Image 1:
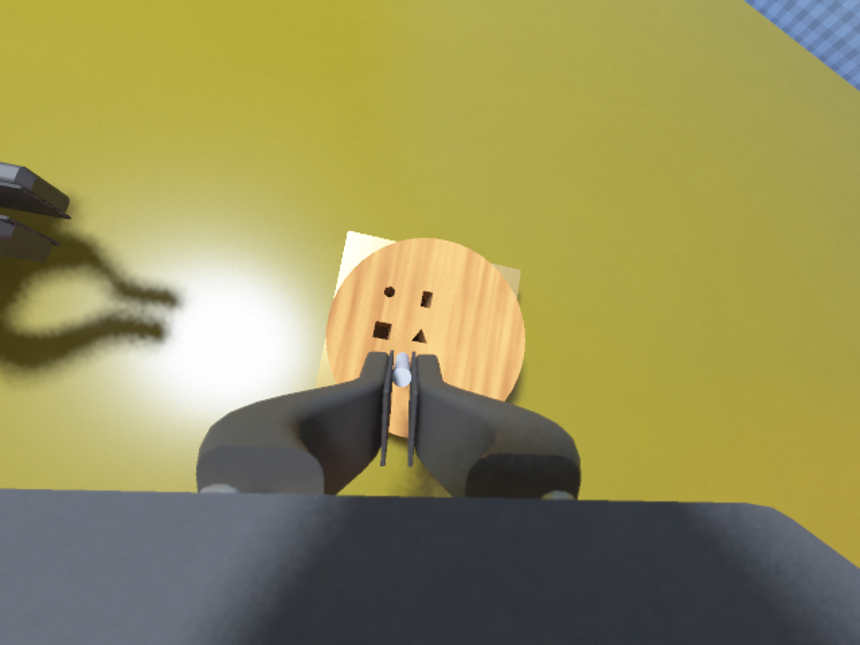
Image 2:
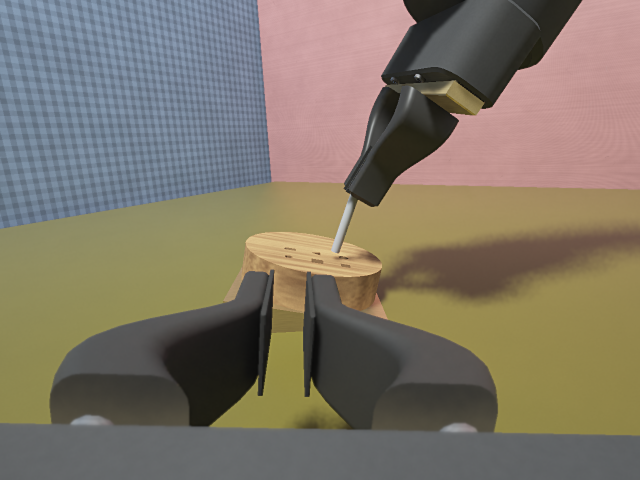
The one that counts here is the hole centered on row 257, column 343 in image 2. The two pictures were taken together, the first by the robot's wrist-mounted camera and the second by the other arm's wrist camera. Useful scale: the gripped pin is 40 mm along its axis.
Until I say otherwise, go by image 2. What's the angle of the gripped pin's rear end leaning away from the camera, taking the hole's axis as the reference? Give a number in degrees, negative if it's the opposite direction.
-4

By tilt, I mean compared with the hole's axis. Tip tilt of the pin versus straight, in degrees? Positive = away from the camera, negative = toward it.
+4°

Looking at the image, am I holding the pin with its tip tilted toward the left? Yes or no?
Yes

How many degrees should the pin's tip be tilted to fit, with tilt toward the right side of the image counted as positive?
8°

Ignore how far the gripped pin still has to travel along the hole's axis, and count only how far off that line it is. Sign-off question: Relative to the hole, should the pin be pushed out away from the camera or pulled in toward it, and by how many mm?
Out away from the camera, 6.1 mm

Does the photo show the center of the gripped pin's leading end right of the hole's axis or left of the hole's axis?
Left

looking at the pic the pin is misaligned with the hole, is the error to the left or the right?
to the left
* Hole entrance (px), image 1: (413, 376)
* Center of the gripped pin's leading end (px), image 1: (402, 358)
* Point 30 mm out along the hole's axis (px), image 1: (426, 382)
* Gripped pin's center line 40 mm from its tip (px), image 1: (401, 377)
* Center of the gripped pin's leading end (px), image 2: (335, 251)
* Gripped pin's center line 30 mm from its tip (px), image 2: (353, 198)
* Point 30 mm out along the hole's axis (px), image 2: (354, 204)
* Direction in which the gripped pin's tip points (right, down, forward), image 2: [-0.30, 0.90, 0.31]
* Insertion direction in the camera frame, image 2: [-0.17, 0.95, 0.24]
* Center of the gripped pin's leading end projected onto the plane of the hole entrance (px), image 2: (333, 258)
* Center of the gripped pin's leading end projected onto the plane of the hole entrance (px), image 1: (401, 358)
